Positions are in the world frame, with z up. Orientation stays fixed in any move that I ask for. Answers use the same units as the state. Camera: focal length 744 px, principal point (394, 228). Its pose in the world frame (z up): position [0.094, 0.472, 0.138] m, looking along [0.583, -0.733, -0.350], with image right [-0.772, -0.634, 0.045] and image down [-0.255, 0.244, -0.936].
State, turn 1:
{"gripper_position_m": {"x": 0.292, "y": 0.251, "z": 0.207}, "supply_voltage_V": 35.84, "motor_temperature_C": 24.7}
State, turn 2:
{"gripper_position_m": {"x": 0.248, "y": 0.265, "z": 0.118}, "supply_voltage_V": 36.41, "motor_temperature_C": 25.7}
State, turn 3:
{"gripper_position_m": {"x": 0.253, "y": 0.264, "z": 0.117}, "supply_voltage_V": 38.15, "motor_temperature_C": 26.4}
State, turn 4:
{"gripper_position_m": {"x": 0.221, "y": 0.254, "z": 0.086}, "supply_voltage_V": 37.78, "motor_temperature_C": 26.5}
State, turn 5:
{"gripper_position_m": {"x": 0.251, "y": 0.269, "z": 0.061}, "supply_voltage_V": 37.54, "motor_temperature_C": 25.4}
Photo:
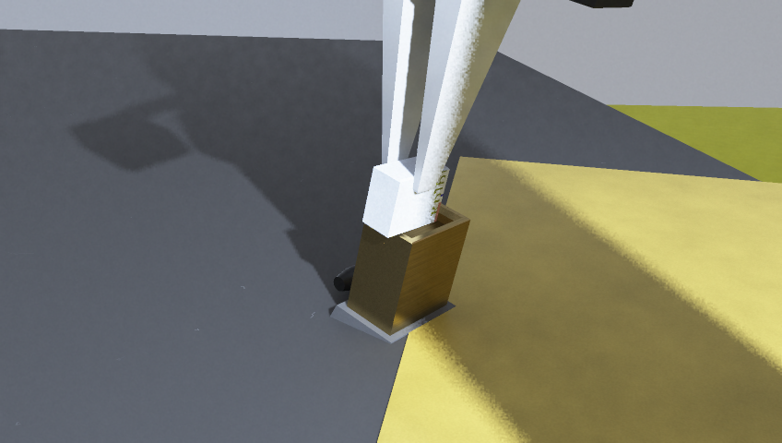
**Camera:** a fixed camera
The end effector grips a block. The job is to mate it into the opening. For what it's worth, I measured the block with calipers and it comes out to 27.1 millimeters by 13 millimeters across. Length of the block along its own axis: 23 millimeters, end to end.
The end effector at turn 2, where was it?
{"x": 0.248, "y": 0.265, "z": 0.118}

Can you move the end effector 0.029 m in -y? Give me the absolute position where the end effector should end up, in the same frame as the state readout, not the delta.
{"x": 0.251, "y": 0.240, "z": 0.061}

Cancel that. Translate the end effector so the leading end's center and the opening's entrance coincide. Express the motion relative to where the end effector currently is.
{"x": -0.001, "y": -0.011, "z": 0.000}
